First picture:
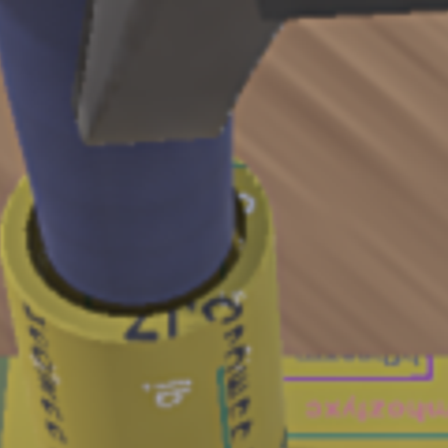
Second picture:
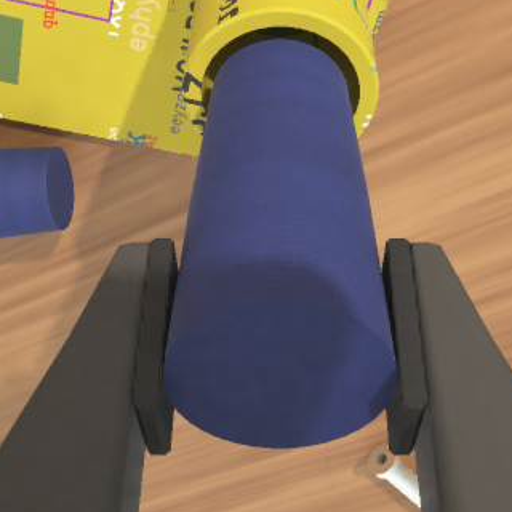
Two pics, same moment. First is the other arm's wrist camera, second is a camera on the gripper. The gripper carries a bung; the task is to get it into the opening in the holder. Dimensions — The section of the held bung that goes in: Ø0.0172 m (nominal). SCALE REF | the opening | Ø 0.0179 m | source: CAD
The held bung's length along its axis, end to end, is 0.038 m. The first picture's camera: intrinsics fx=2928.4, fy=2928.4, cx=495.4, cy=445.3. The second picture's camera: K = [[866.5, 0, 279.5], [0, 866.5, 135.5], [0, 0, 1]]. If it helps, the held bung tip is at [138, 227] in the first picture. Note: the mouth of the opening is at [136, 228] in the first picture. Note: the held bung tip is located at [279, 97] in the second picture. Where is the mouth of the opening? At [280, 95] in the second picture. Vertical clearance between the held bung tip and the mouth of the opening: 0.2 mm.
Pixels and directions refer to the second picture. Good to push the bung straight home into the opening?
Yes. It's lined up and straight, so guide it straight in.
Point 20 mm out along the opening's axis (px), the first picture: [115, 64]
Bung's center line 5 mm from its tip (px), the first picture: [134, 188]
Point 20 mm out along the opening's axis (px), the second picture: [280, 217]
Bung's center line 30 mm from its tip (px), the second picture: [279, 302]
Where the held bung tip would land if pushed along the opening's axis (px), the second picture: [279, 96]
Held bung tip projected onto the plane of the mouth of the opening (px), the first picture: [139, 229]
